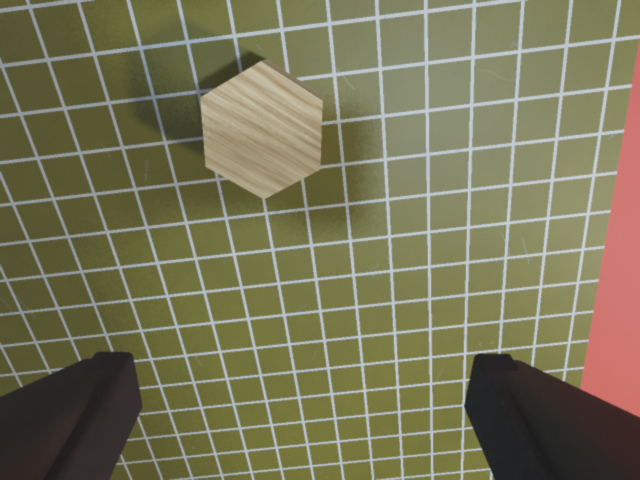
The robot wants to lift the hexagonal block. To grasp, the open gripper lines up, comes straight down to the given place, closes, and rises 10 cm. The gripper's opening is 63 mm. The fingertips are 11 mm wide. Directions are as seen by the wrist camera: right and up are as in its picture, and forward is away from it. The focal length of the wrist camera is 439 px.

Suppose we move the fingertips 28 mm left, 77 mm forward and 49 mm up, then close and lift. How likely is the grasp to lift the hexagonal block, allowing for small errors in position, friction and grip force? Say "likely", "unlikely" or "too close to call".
unlikely

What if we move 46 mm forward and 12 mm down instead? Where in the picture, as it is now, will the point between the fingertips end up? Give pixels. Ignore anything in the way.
(310, 371)

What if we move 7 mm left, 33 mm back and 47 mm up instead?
(233, 69)
